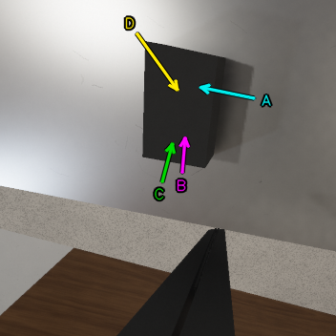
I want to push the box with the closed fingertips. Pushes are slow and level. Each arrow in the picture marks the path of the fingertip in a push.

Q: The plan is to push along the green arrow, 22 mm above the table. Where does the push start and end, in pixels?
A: From (162, 181) to (172, 144)

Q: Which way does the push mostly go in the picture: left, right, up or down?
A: up

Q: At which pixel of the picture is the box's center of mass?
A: (184, 106)

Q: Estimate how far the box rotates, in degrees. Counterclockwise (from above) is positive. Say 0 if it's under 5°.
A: 0
